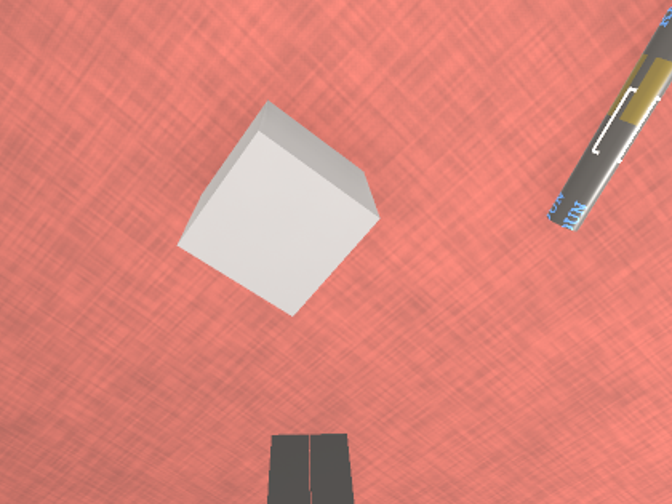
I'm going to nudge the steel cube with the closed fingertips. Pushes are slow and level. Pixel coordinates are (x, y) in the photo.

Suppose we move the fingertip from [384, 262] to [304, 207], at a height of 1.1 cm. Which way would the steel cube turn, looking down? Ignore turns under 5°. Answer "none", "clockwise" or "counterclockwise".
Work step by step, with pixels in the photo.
In the photo, it goes mostly left.
The center of mass is at [279, 204]. Projected to the push's height, it's at [281, 190].
The push's line passes through the center of mass.
Pushing left, through the center of mass, slides it with almost no turn.
Answer: none
